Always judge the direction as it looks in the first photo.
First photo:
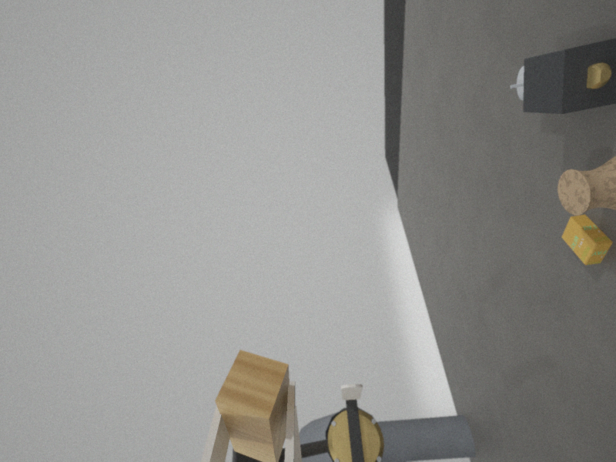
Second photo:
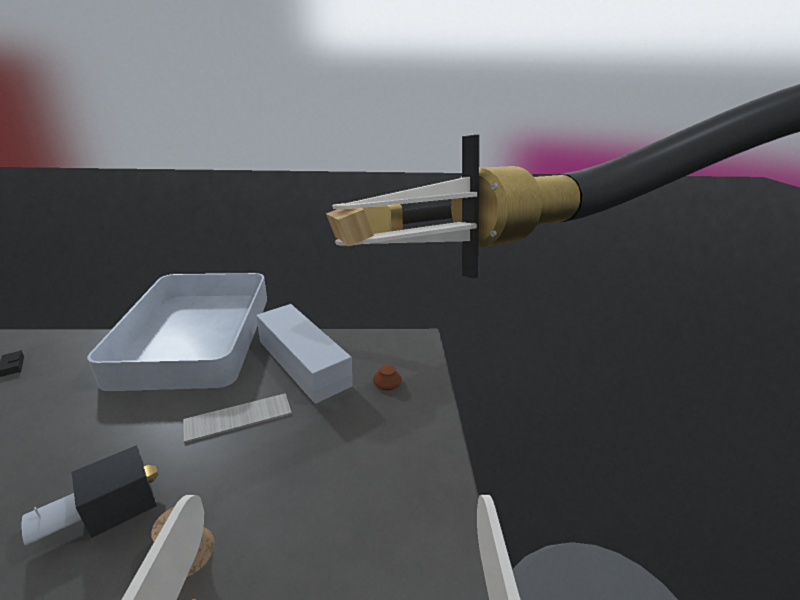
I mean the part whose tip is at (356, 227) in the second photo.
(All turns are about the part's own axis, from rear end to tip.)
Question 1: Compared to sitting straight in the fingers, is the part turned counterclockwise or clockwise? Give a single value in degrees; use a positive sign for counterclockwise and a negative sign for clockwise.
-17
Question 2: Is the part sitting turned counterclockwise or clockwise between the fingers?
Clockwise
